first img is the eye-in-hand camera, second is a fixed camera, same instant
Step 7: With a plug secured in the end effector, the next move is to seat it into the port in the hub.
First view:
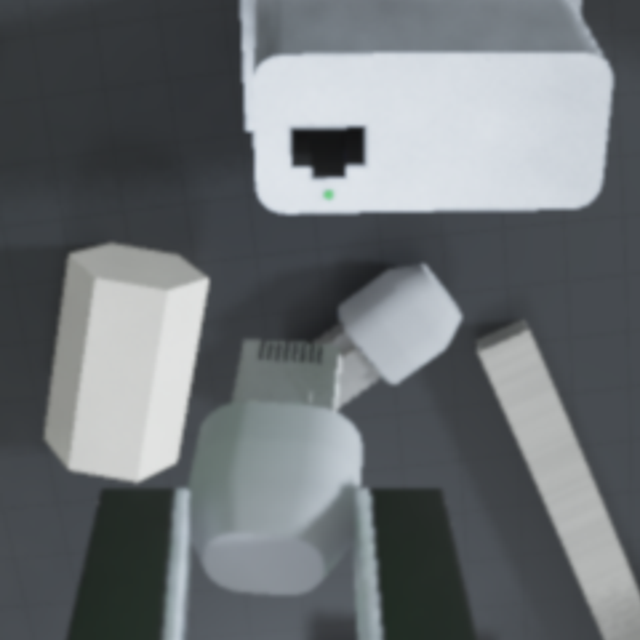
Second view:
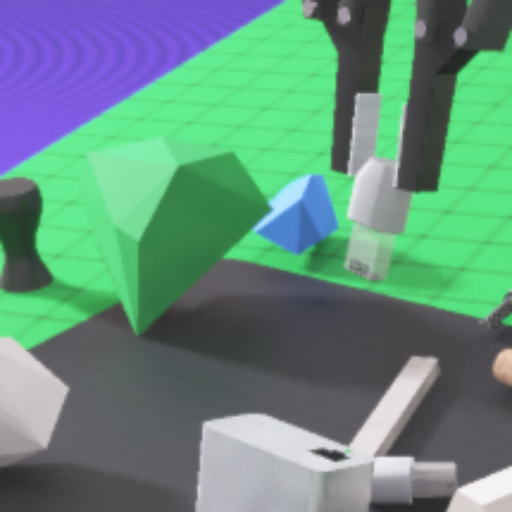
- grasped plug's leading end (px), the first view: [292, 362]
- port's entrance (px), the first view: [328, 146]
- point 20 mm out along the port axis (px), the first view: [333, 208]
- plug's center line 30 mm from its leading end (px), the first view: [266, 540]
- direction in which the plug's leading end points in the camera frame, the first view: [0.10, -0.62, 0.78]
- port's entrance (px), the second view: [329, 454]
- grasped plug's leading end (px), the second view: [364, 274]
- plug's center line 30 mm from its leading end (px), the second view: [386, 174]
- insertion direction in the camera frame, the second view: [-0.11, 0.91, 0.40]
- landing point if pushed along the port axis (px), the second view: [343, 460]
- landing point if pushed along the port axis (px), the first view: [287, 145]

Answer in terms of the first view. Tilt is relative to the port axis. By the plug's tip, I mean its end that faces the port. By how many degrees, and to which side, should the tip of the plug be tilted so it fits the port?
6° to the left

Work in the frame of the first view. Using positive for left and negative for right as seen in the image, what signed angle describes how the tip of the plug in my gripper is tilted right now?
-6°

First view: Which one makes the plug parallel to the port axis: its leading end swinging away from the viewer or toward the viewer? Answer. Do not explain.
away

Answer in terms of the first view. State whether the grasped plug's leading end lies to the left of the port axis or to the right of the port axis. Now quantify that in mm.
left, 6.5 mm

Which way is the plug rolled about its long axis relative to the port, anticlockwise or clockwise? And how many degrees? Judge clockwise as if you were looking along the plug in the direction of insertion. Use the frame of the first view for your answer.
clockwise, 2 degrees
